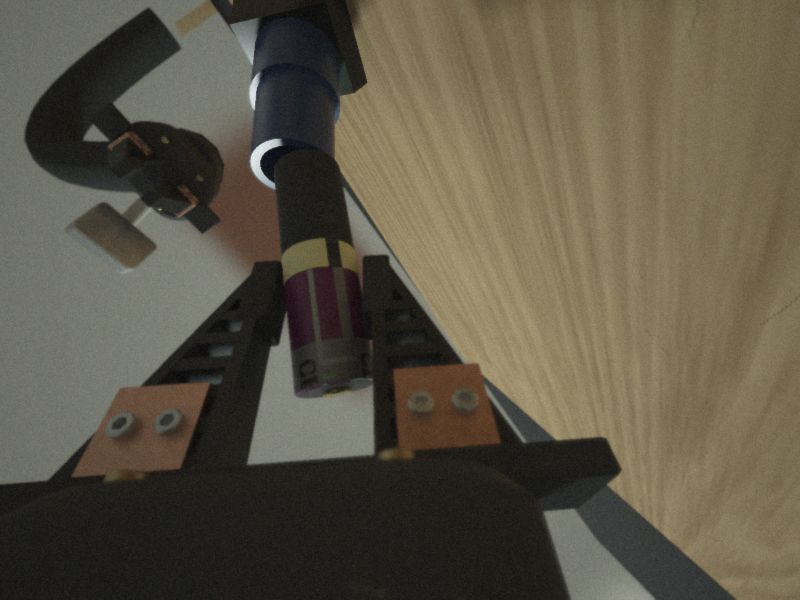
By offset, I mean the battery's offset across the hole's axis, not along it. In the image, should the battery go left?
Yes
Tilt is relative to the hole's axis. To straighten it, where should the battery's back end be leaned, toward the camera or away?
It should be leaned away from the camera.
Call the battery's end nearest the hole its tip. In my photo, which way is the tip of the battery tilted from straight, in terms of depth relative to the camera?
Away from the camera
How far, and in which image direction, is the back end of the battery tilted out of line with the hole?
7° to the right
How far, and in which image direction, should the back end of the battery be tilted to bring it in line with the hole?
7° to the left
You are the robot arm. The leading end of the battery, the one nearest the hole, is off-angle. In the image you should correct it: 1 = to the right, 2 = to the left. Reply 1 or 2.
1
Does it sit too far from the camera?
No.
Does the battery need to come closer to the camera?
No.
